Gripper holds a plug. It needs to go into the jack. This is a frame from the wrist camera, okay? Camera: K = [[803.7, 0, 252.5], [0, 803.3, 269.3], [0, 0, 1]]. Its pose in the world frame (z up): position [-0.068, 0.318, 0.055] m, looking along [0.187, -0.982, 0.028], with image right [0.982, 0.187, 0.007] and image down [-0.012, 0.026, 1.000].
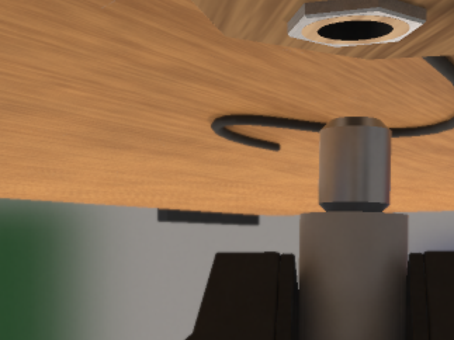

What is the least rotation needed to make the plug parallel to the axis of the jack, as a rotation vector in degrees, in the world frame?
[1, 2, 0]
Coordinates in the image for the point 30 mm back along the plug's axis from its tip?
(351, 322)
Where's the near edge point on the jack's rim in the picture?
(355, 20)
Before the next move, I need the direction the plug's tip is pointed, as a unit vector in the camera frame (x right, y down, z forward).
[0.02, -1.00, -0.01]
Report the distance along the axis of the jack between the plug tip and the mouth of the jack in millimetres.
12.8 mm
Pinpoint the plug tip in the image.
(355, 120)
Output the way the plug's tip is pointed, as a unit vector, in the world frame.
[0.03, -0.01, -1.00]
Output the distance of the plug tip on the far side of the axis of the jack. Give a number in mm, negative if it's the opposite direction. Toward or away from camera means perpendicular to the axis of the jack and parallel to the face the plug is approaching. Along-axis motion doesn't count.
1.9
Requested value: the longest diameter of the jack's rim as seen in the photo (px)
76 px
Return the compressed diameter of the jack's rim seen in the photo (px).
20 px
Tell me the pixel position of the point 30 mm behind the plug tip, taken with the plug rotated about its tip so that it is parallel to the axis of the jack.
(356, 321)
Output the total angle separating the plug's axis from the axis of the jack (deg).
2°
